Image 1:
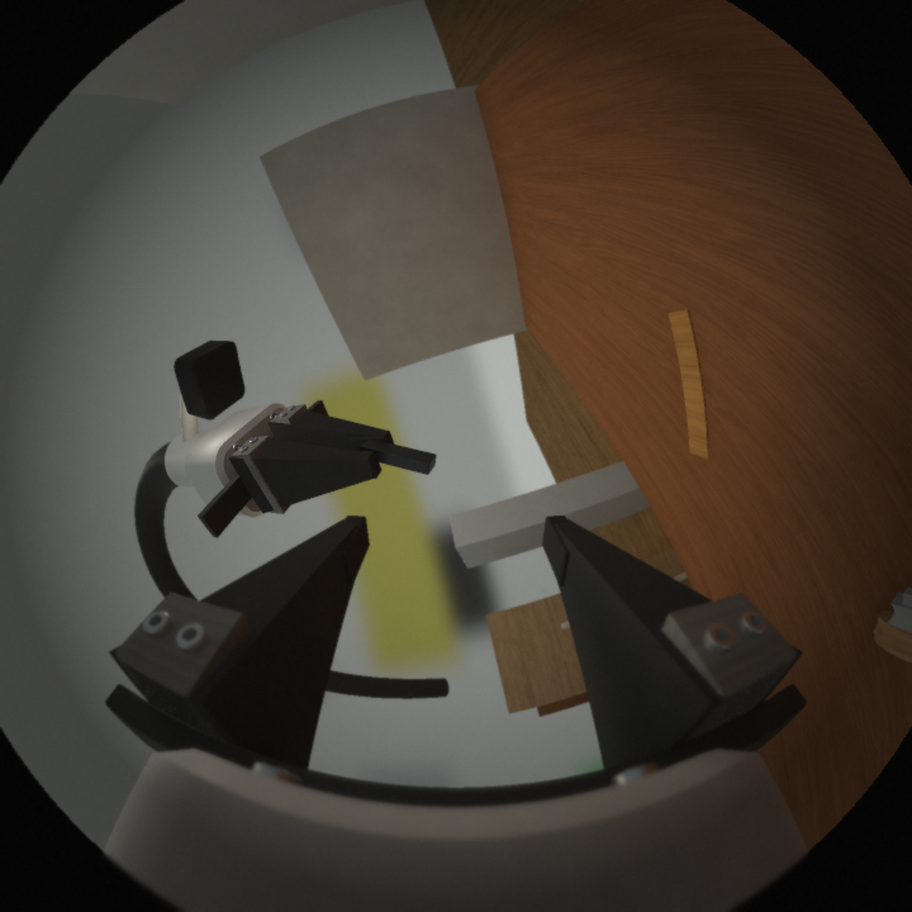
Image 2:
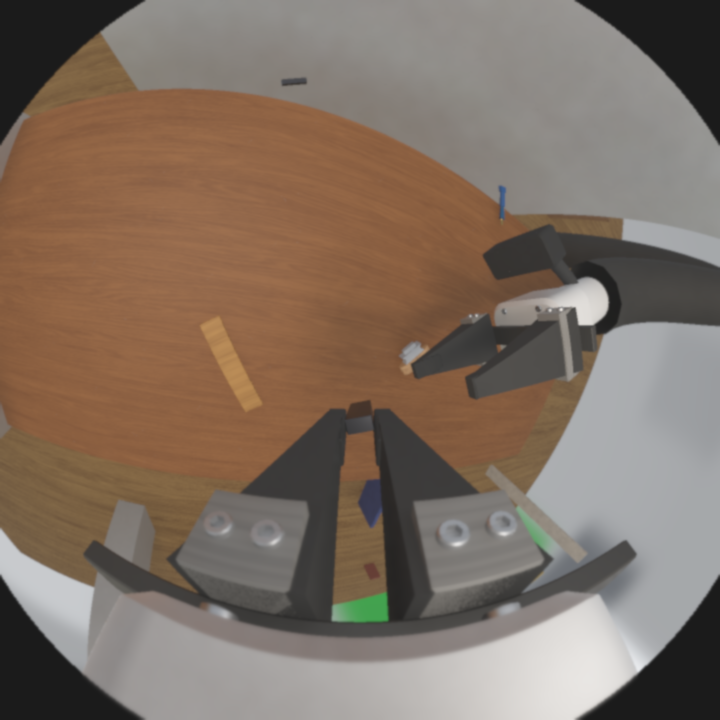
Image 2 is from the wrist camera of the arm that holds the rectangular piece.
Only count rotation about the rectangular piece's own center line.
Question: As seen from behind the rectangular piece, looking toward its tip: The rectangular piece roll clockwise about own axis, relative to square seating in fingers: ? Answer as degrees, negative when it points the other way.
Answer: -12
